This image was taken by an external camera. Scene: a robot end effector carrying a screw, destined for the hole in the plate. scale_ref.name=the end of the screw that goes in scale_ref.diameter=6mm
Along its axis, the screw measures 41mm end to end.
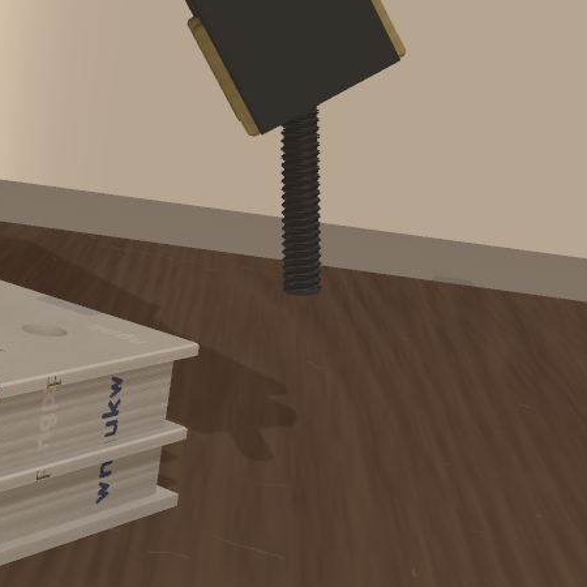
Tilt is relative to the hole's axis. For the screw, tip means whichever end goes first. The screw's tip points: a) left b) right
b
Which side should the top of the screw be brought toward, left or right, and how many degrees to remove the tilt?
Right, 9°
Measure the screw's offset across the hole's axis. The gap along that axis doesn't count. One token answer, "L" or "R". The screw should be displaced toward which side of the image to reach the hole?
L
